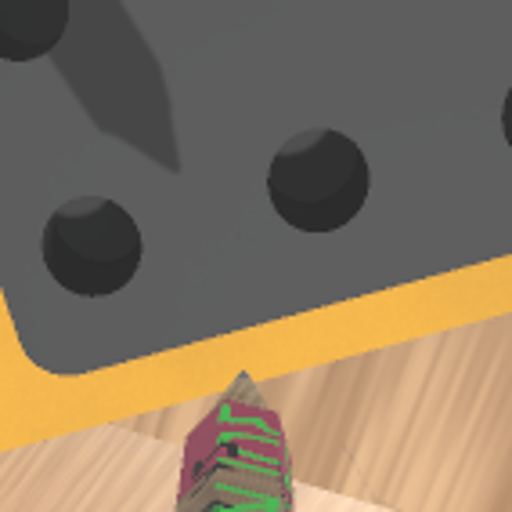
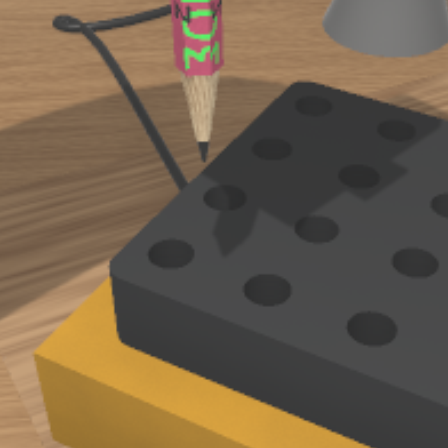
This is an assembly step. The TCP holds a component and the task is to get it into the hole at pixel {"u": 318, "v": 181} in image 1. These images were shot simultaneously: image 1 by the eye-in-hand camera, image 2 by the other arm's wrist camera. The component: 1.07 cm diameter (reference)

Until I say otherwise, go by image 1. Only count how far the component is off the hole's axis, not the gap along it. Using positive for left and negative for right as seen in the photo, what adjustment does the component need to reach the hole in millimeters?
-10.6 mm
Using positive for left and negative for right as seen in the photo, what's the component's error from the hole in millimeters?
+10.6 mm
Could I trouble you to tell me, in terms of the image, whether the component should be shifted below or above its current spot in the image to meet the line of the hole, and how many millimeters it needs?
Above, 13.0 mm
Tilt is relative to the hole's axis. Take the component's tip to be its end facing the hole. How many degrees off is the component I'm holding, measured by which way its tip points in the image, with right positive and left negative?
2°
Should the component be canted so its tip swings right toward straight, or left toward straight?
Left
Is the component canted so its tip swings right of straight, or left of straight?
Right
